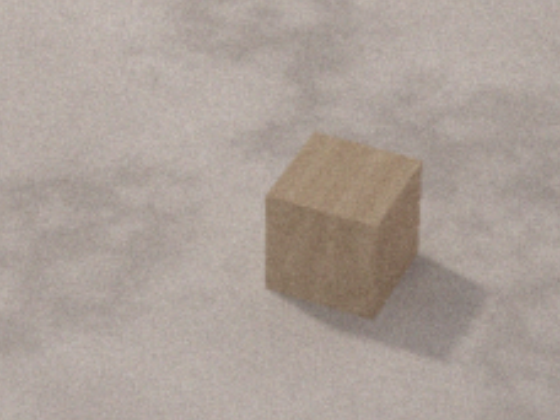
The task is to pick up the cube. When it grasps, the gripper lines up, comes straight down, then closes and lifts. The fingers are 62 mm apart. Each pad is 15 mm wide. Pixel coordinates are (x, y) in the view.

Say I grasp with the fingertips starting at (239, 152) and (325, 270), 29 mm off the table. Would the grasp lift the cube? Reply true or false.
false
